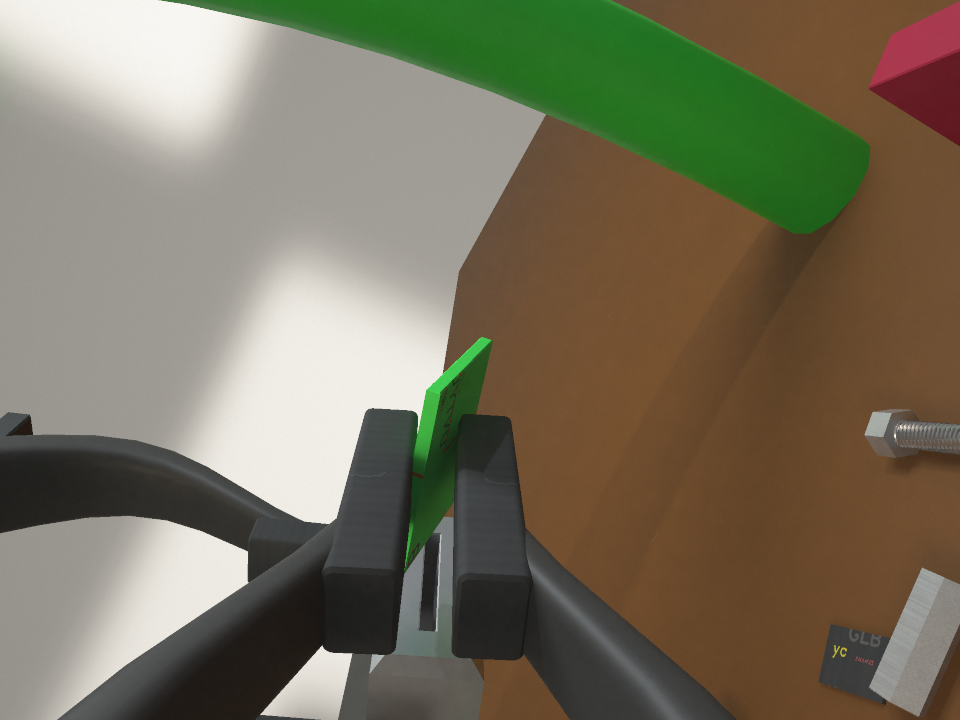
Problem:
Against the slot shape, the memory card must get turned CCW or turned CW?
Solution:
CCW
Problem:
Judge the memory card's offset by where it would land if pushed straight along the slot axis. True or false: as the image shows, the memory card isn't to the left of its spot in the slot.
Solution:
False
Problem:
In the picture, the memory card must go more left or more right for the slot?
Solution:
More right
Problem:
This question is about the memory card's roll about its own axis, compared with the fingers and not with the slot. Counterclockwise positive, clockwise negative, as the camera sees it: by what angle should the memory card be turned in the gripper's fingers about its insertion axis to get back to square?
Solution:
20°
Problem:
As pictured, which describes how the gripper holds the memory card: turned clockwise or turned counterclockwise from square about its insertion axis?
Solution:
It's held turned clockwise from square.
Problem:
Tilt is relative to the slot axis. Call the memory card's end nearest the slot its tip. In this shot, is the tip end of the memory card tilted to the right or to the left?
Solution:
It's tilted to the left.
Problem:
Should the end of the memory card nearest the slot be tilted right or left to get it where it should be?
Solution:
right
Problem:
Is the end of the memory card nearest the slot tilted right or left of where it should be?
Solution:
left
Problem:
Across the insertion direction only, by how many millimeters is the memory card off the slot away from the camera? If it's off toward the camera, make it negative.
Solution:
-1.1 mm
